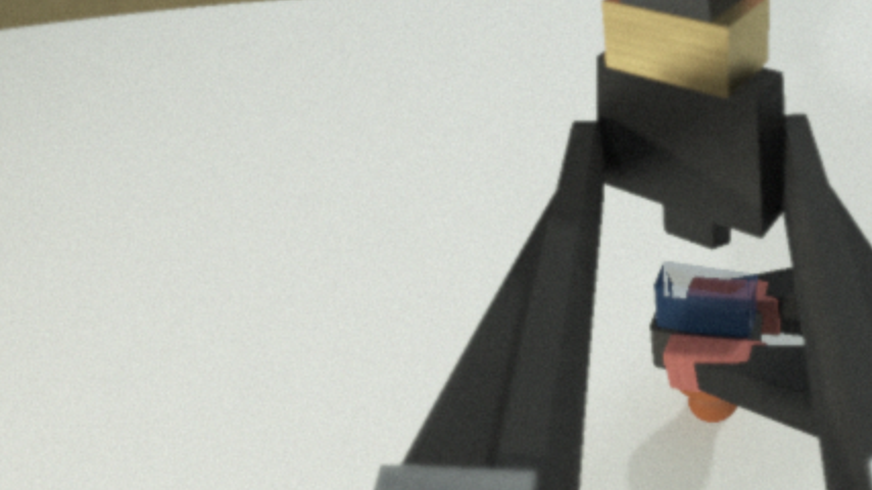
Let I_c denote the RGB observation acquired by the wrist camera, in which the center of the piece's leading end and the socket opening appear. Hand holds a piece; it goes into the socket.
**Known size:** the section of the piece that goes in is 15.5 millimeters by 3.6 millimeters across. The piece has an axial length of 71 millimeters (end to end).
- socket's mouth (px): [705, 280]
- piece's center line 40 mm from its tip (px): [687, 55]
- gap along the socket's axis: 11.8 mm
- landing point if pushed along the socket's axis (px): [693, 280]
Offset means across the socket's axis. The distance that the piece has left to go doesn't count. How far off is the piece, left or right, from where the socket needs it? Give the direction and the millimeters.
2.5 mm left
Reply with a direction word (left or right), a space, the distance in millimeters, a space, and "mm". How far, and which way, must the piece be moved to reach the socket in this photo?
right 2.5 mm
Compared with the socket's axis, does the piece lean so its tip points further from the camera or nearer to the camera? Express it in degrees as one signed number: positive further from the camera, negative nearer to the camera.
0
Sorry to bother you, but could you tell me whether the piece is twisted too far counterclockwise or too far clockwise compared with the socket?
Clockwise
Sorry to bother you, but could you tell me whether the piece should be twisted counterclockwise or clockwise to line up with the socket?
Counterclockwise
